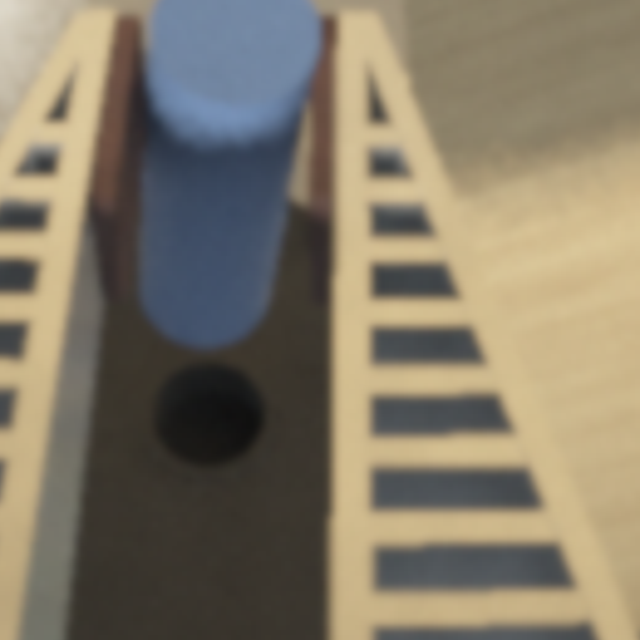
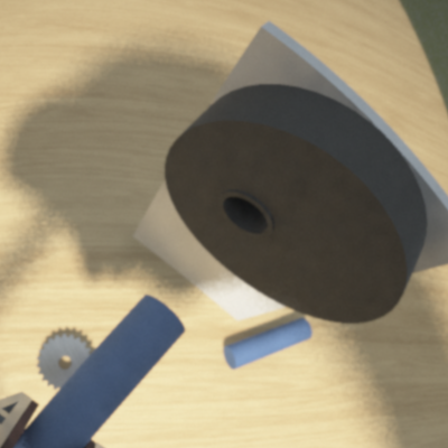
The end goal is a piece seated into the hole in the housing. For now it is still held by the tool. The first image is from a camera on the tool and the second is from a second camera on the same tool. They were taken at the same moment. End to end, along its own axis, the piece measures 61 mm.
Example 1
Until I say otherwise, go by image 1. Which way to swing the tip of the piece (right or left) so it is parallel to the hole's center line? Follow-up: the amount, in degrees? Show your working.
Tip at [204, 286]
50 mm back along its center line: [228, 86]
If it were straight, that would be at [179, 85]
The difference has a component of 48.0 px right
At about 10.47 px/mm, that's 48.0 / 10.47 = 4.6 mm
Its tail end leans asin(4.6 / 50) = 5° that way, so its tip points left
So: 5° right

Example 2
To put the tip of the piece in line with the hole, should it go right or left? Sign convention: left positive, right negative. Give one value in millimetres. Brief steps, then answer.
Tip at [204, 286], hole at [208, 413]
Gap along the axis ≈ 41.0 mm
Pushed straight in, it lands at [218, 397]
Its miss has a component of 11.8 px right
Scale that way ≈ 7.14 px/mm
Offset = 11.8 / 7.14 = 1.7 mm
So: 1.7

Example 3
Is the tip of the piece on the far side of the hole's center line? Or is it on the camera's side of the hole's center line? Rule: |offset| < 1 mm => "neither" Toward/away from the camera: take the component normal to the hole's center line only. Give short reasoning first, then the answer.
Image 1: tip at [204, 286], hole at [208, 413]
Image 2: tip at [164, 313], hole at [244, 215]
Let g be the gap along the axis, d the offset away from image 1's camera, and s the offset to the right in image 1
s ≈ 1.6 mm
In image 1 it looks 15.3 mm out along the axis: 0.32 g + 0.95 d - 0.01 s = 15.3
In image 2 it looks 35.6 mm out along the axis: 0.84 g + 0.55 d + 0.01 s = 35.6
Solving: g = 40.8 mm, d = 2.4 mm
So: Far side
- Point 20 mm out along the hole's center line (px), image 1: [201, 365]
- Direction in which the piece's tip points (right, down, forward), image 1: [-0.12, 0.58, 0.80]
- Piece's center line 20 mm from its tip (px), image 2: [117, 366]
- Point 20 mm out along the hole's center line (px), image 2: [210, 260]
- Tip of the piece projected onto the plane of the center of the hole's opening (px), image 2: [238, 215]

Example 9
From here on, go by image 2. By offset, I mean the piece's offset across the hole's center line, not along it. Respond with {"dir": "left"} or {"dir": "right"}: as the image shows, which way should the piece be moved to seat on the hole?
{"dir": "right"}

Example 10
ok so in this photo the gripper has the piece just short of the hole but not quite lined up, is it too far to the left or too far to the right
too far to the left
